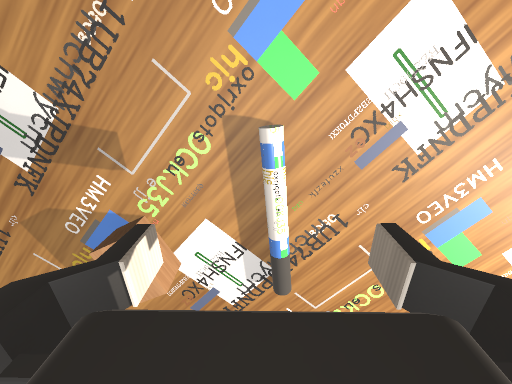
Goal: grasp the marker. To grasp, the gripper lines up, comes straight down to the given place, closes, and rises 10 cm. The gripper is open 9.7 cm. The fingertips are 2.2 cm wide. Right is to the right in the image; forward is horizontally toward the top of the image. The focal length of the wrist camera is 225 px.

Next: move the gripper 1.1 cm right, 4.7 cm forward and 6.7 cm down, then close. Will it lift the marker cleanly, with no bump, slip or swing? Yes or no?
Yes
